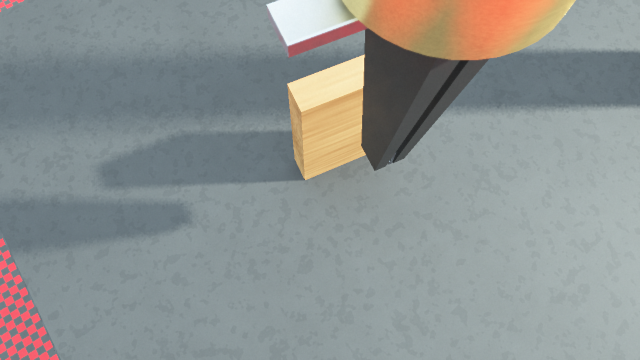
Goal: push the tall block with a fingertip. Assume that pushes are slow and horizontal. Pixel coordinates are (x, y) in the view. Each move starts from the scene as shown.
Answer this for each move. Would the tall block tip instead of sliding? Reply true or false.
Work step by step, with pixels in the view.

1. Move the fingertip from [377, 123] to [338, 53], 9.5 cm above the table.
Center of mass: [341, 122]
The push is 9.5 cm up, and the edge of the base is 1.0 cm past the center of mass.
Tipping takes table friction over about 0.1, and most tables have more.
Answer: true

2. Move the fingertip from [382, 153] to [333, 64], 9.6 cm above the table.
Center of mass: [341, 122]
The push is 9.6 cm up, and the edge of the base is 1.0 cm past the center of mass.
Tipping takes table friction over about 0.1, and most tables have more.
Answer: true
